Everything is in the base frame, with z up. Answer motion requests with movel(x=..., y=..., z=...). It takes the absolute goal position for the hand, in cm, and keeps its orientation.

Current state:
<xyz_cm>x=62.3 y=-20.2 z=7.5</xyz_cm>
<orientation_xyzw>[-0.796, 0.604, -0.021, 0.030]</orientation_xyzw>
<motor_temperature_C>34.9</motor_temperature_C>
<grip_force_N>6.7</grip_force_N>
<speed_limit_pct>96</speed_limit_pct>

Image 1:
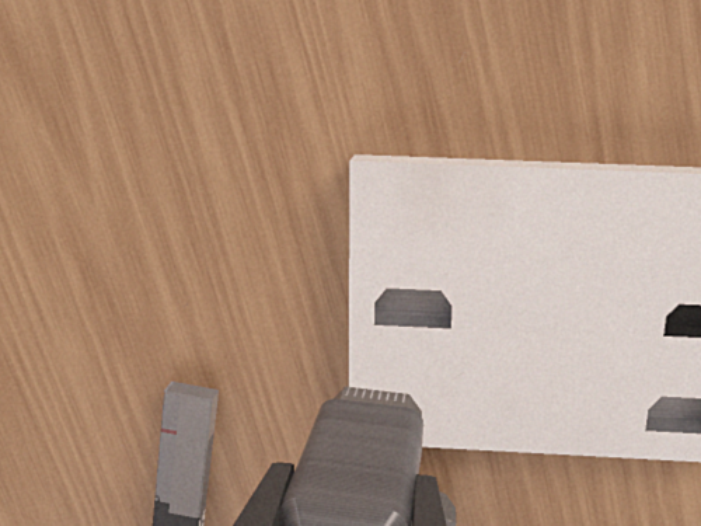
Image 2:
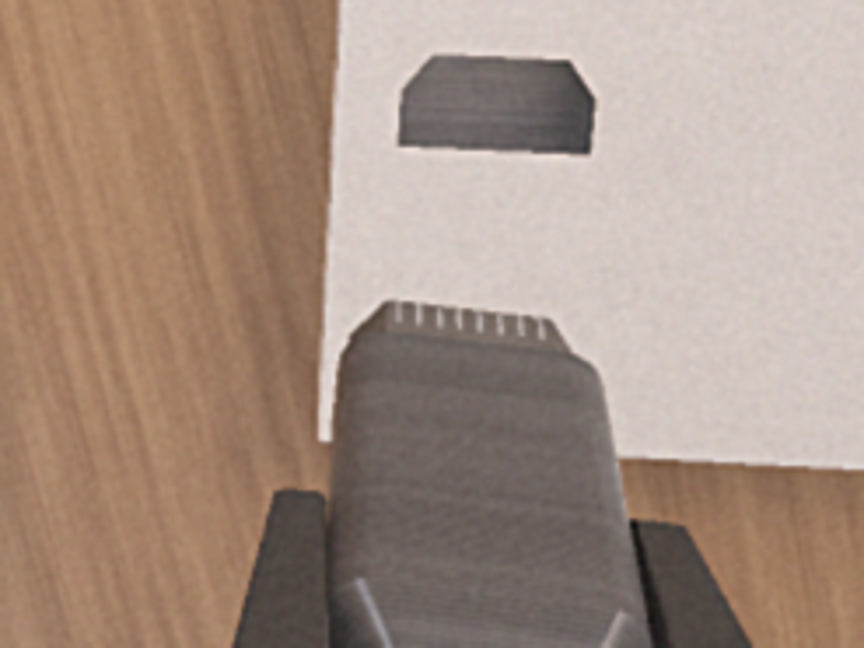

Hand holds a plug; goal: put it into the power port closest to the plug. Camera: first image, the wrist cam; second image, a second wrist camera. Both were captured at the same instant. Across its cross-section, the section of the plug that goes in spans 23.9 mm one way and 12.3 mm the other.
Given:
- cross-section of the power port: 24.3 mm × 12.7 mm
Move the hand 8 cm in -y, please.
movel(x=62.3, y=-28.2, z=7.5)
